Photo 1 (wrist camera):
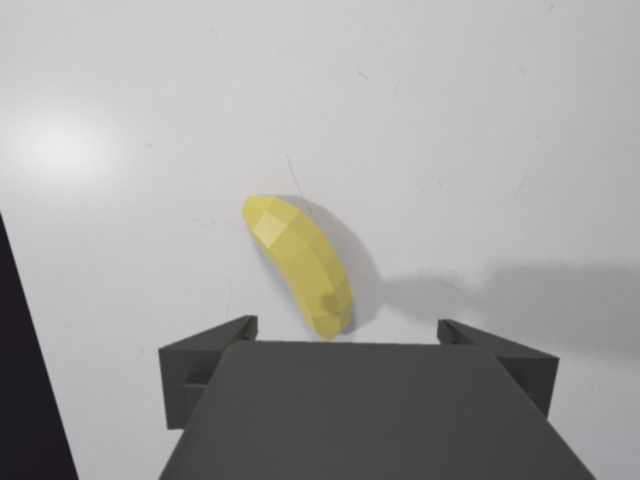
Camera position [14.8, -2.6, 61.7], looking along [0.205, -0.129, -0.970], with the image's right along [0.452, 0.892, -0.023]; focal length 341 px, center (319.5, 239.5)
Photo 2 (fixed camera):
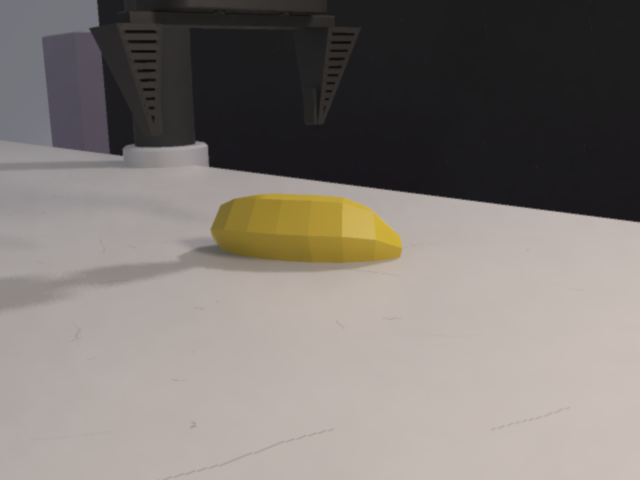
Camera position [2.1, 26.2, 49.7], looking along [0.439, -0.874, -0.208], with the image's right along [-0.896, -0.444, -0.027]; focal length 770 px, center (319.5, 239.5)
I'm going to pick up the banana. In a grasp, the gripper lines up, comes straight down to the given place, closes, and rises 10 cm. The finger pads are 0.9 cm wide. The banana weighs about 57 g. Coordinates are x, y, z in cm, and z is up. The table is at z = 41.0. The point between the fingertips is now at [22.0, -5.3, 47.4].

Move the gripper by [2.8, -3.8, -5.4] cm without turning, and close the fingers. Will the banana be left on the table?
Yes.
